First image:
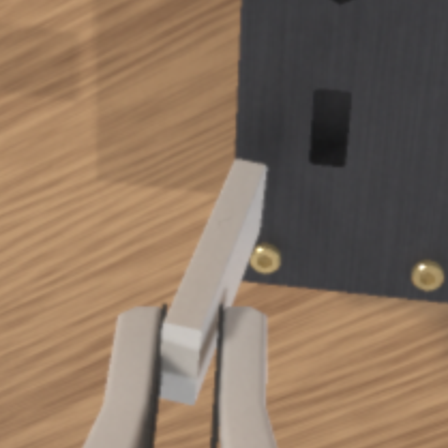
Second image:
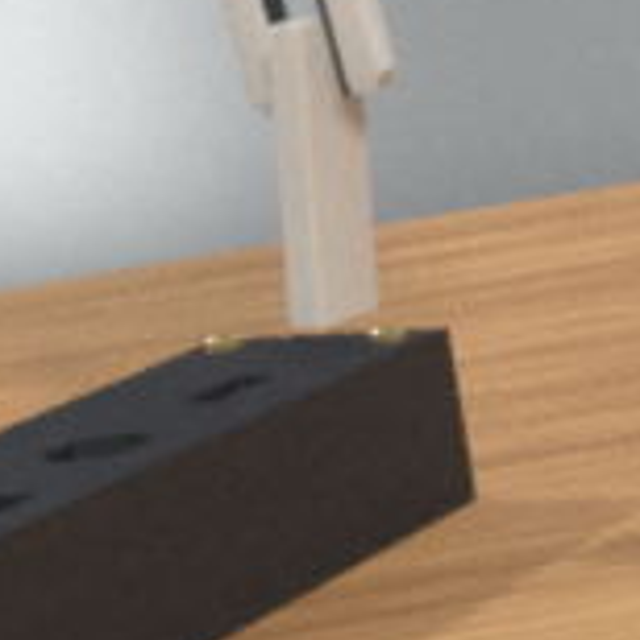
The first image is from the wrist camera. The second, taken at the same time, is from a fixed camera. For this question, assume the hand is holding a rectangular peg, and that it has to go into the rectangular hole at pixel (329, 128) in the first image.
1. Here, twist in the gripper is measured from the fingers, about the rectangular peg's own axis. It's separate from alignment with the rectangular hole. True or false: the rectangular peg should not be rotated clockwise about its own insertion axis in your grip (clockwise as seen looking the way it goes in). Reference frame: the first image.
True
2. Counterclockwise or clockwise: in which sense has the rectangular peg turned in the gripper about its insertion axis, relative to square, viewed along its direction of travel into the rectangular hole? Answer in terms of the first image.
Clockwise
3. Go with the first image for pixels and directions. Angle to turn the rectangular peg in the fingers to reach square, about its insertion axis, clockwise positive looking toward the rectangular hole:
-6°
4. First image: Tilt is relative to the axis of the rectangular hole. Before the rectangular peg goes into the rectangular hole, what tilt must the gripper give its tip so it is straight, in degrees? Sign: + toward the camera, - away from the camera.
-2°
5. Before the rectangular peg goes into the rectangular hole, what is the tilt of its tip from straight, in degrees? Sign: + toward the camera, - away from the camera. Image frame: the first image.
+2°
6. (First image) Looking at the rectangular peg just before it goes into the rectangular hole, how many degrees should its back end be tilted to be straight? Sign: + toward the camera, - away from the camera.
+2°
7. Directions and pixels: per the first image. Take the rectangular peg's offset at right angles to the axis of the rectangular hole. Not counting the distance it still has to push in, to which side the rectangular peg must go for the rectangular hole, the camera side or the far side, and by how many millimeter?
To the camera side, 10.1 mm.
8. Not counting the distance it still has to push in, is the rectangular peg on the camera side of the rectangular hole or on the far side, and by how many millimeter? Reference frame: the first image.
On the far side, 10.1 mm.
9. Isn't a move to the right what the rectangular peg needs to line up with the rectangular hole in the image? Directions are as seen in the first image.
Yes
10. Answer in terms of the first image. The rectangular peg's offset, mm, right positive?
-10.2 mm
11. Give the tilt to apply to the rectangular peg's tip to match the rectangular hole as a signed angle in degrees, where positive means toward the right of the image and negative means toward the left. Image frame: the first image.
-6°
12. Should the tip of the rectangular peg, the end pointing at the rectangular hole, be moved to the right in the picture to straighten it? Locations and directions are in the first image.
No
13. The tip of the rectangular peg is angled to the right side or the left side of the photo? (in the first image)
It is angled to the right side.
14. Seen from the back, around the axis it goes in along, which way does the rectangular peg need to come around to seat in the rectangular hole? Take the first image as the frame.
Counterclockwise
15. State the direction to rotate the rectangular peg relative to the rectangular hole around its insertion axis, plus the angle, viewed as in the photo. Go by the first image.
counterclockwise, 3°
